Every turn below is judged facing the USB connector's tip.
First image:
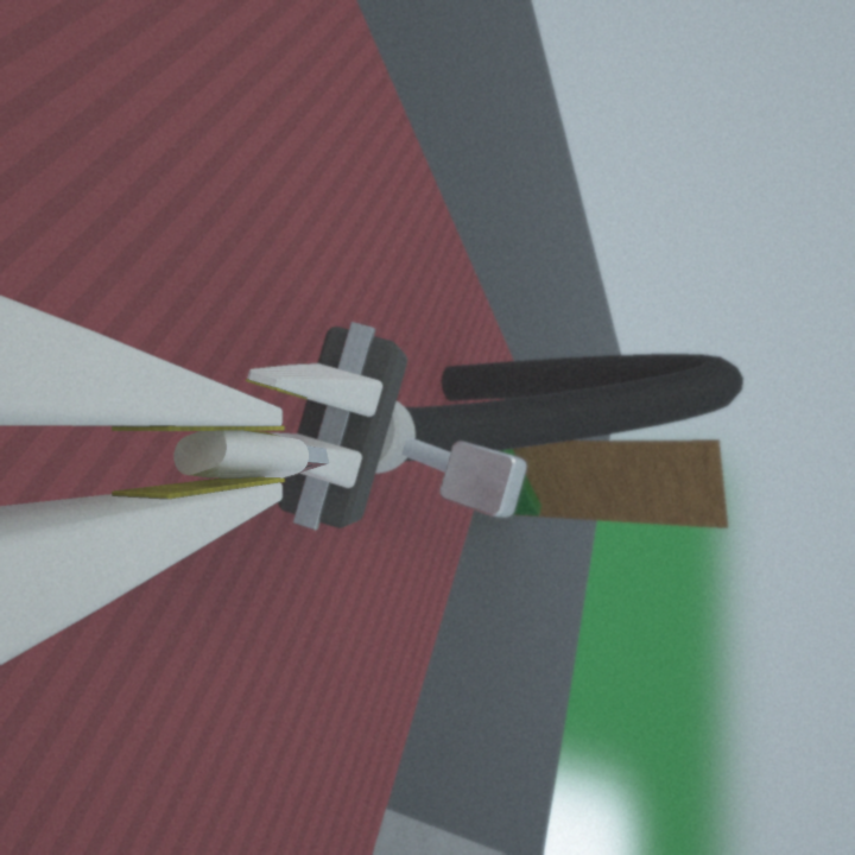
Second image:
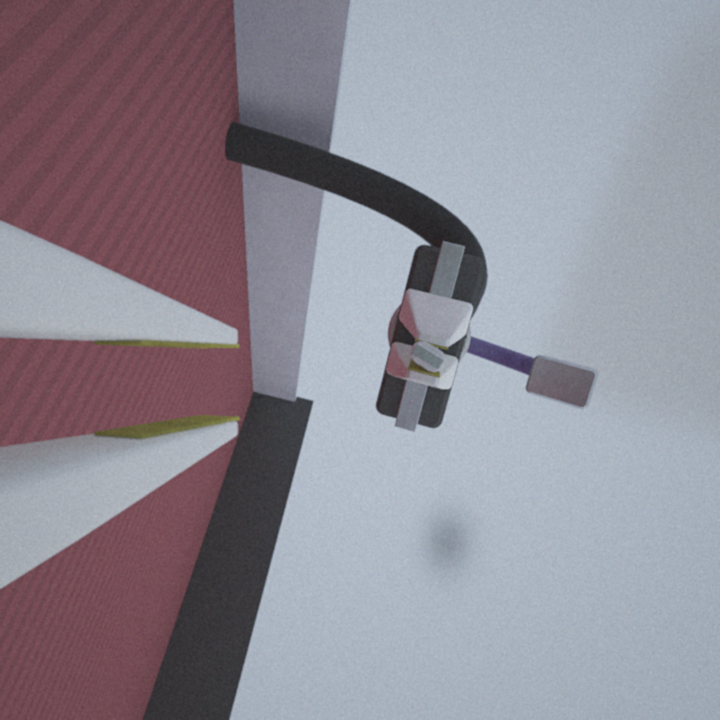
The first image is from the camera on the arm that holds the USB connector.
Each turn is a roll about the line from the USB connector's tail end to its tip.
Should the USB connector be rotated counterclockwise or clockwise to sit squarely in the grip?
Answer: Counterclockwise
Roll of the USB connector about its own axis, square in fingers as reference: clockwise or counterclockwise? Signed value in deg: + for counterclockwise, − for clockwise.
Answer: -17
